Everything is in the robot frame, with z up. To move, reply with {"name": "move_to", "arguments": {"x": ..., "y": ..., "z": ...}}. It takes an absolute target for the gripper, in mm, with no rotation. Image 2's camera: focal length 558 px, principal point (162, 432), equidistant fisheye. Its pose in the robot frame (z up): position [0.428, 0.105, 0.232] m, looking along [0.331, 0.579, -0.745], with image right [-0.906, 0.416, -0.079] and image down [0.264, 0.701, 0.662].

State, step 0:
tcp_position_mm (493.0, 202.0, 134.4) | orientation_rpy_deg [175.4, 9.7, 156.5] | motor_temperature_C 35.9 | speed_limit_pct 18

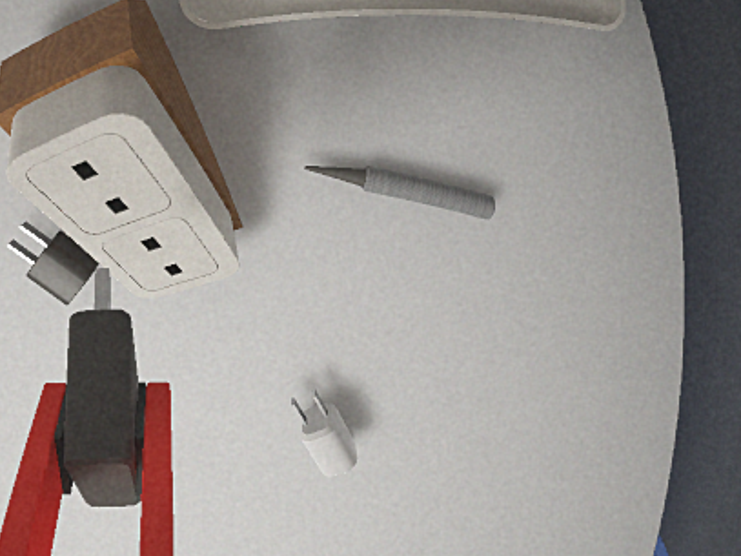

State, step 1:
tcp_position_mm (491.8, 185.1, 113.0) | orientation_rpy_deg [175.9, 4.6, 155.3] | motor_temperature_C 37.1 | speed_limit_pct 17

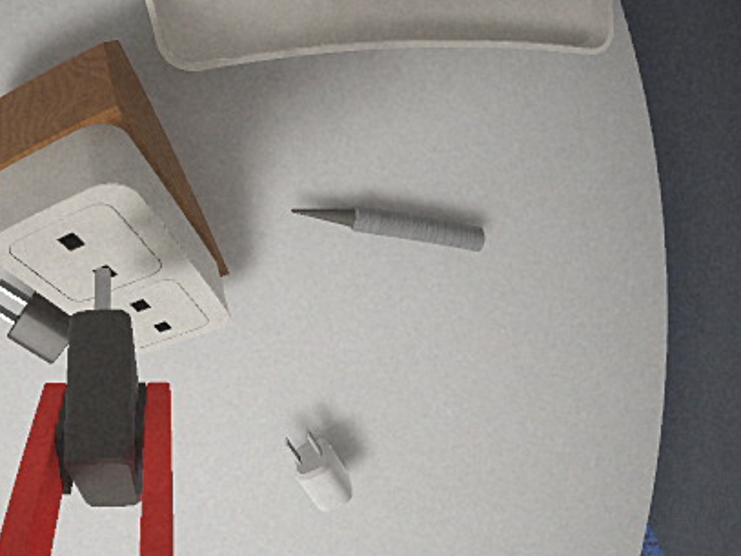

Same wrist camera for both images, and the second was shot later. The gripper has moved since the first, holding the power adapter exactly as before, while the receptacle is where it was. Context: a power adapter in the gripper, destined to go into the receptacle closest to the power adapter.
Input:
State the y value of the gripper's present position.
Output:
185.1
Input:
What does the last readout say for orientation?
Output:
[175.9, 4.6, 155.3]
